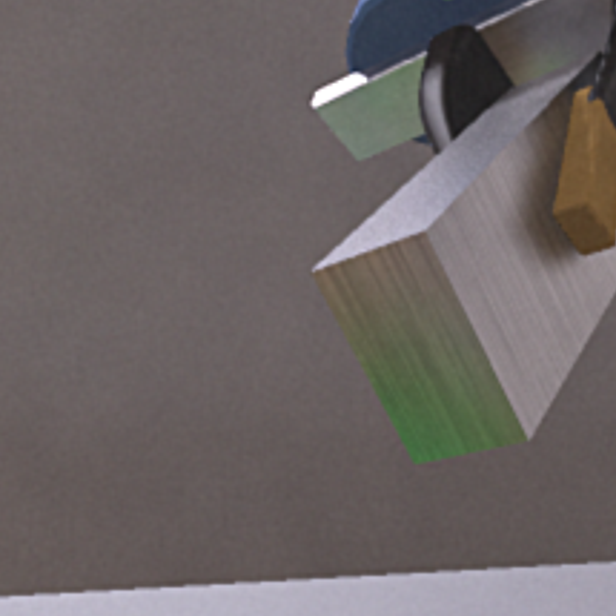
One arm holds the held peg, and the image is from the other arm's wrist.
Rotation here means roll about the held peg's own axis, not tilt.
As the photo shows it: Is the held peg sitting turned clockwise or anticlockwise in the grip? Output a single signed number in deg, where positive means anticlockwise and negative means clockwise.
0

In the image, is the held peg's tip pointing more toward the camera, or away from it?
toward
